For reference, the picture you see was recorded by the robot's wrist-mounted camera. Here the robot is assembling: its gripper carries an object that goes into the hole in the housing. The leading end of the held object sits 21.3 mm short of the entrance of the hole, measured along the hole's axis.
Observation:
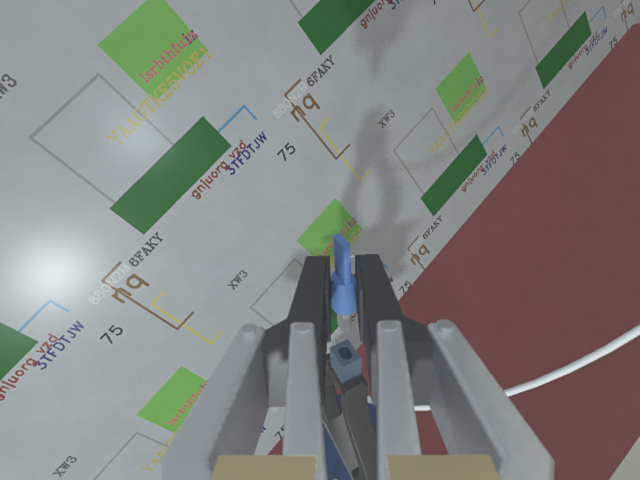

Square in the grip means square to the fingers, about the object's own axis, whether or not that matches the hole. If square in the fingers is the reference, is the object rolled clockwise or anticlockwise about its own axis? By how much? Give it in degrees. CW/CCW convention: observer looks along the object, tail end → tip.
28° anticlockwise
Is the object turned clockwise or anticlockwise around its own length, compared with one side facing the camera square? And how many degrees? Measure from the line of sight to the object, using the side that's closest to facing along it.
28° anticlockwise
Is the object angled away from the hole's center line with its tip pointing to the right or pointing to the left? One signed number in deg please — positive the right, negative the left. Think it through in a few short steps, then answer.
Tip at (344, 325)
50 mm back along its center line: (341, 244)
If it were straight, that would be at (341, 244)
The difference has a component of 0.0 px to the right
At about 2.48 px/mm, that's 0.0 / 2.48 = 0.0 mm
Its tail end leans asin(0.0 / 50) = 0° that way
Answer: 0
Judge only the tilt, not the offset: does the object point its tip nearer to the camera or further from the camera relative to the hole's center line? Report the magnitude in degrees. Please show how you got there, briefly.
If it were straight, the object would be seen about 40° from end-on
It's seen about 40° from end-on
Its tail end leans 40 - 40 = 0°
Answer: 0°
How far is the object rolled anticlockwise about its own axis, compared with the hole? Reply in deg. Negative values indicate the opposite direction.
0
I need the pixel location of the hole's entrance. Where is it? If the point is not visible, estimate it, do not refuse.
(345, 352)
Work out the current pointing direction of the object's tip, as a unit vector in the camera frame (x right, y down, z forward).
[0.06, 0.80, 0.60]
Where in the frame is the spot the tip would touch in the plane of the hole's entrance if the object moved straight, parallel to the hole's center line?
(345, 352)
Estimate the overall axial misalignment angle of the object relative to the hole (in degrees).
0
